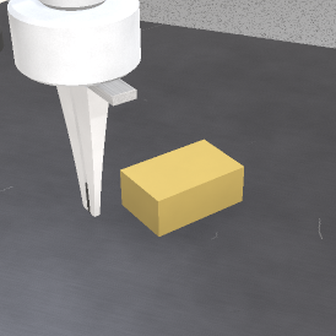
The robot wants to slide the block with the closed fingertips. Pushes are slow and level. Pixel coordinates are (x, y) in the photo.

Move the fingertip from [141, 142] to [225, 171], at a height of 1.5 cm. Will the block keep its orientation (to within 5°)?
No.
